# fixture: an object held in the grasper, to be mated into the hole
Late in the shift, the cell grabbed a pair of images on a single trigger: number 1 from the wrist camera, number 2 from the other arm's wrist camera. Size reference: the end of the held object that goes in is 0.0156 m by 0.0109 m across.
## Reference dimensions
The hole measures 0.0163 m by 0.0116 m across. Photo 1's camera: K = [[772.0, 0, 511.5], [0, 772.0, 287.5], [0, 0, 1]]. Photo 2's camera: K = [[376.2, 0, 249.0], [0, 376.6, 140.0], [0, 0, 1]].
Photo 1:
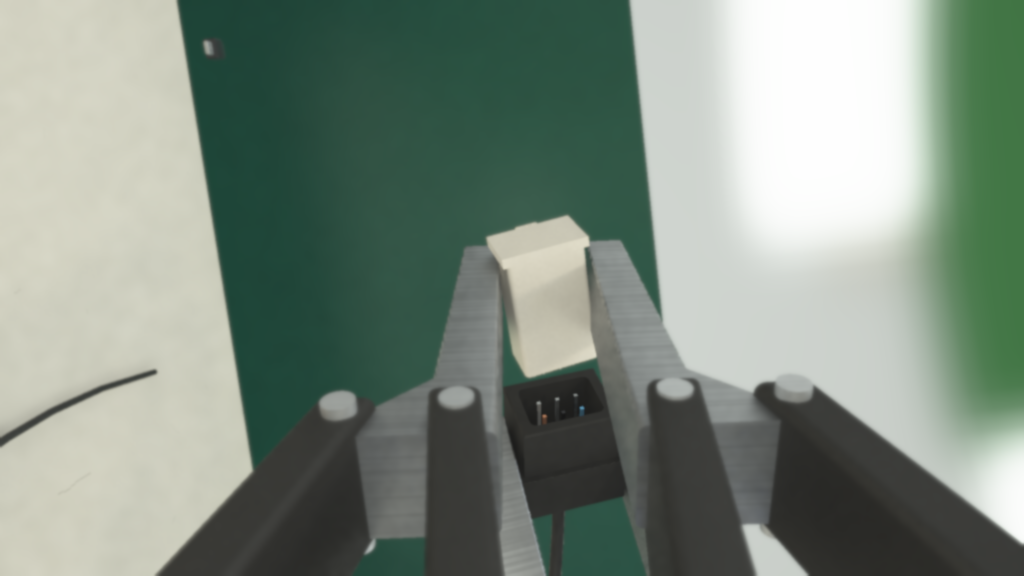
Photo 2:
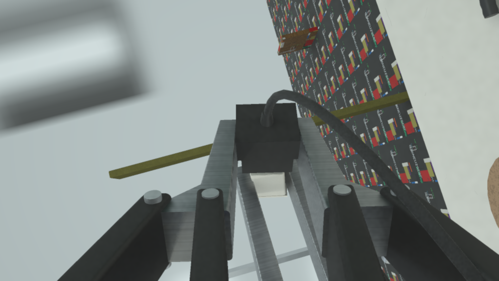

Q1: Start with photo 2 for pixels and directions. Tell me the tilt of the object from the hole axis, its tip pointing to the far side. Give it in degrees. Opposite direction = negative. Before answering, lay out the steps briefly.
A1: Tip at (266, 164)
20 mm back along its center line: (269, 181)
If it were straight, that would be at (266, 186)
The difference has a component of 4.6 px to the far side
At about 1.7 px/mm, that's 4.6 / 1.7 = 2.7 mm
Its back end leans asin(2.7 / 20) = 8° that way, so its tip points to the near side
So: -8

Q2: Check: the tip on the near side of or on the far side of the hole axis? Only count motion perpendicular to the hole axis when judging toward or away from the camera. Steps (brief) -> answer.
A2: Photo 2: tip at (266, 164), hole at (266, 157)
Photo 1: tip at (554, 354), hole at (560, 400)
Let g be the gap along the axis, d the offset away from photo 2's camera, and s the offset to the right in photo 2
s ≈ 0.2 mm
In photo 2 it looks 3.3 mm out along the axis: 0.57 g - 0.82 d = 3.3
In photo 1 it looks 9.4 mm out along the axis: 0.73 g + 0.63 d - 0.26 s = 9.4
Solving: g = 10.3 mm, d = 3.1 mm
So: Far side

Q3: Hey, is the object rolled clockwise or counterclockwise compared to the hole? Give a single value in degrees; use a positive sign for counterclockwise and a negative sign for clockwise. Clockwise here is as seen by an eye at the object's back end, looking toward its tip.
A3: 1

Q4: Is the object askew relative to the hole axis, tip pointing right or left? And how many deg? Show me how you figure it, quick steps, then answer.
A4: Tip at (266, 164)
20 mm back along its center line: (269, 181)
If it were straight, that would be at (266, 186)
The difference has a component of 3.4 px right
At about 1.97 px/mm, that's 3.4 / 1.97 = 1.7 mm
Its back end leans asin(1.7 / 20) = 5° that way, so its tip points left
So: Left, 5°

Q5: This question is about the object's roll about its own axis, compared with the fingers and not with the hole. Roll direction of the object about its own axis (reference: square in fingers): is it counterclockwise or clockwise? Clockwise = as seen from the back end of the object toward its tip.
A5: Counterclockwise
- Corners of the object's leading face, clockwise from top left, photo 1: (511, 352), (579, 332), (598, 357), (527, 379)
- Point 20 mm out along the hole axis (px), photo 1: (561, 326)
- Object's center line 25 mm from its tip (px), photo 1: (538, 249)
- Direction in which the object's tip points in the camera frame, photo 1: [0.15, 0.86, 0.48]
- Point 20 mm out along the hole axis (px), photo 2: (265, 181)
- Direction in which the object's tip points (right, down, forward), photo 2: [-0.12, -0.49, -0.86]
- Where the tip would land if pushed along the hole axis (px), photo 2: (266, 151)
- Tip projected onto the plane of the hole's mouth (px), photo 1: (554, 391)

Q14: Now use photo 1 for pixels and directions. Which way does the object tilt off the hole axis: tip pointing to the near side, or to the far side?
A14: Near side

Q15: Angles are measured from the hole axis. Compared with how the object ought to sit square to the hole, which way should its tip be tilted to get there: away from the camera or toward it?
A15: Away from the camera
